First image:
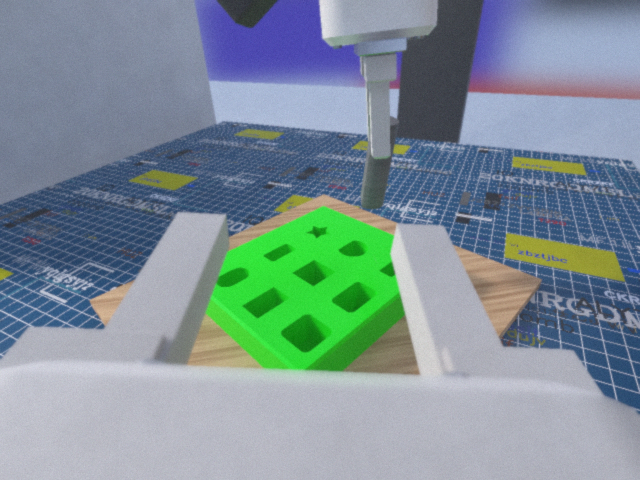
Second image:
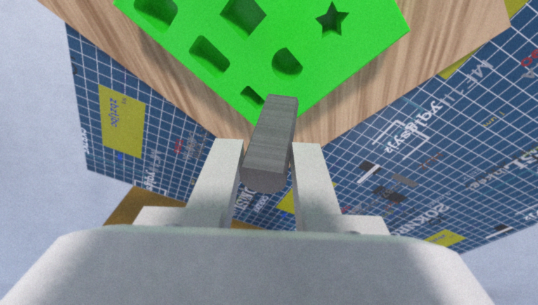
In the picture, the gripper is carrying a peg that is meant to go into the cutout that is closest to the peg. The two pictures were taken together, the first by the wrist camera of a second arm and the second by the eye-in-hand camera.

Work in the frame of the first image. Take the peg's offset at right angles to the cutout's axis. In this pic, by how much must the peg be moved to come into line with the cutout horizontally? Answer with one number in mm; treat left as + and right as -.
+11.2 mm

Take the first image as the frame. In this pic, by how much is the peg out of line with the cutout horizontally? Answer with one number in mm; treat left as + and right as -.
-11.2 mm

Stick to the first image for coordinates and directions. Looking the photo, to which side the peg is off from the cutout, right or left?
Right

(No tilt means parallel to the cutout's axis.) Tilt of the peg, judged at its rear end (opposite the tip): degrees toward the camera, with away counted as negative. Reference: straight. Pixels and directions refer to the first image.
4.7°

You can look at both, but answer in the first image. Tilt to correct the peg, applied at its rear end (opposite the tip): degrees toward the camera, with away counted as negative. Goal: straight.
-4.7°

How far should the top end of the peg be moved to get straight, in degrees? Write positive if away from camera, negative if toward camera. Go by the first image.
+4.7°

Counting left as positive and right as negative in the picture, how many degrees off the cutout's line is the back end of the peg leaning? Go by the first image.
-5.7°

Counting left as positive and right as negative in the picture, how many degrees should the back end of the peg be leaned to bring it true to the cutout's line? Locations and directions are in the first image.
5.7°

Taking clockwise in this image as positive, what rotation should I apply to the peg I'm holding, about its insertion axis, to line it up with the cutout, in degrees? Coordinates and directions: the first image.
+42.1°

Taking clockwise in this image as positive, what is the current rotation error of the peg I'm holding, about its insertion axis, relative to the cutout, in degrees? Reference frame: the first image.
-42.1°
